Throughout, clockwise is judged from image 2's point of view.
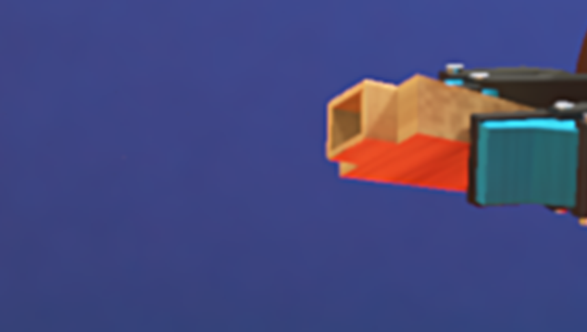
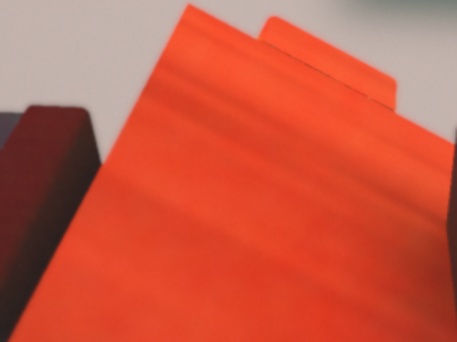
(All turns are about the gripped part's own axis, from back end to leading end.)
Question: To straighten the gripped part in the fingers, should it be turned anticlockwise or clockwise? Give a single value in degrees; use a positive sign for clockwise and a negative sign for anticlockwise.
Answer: -27.6
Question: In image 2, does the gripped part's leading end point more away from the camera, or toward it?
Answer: away
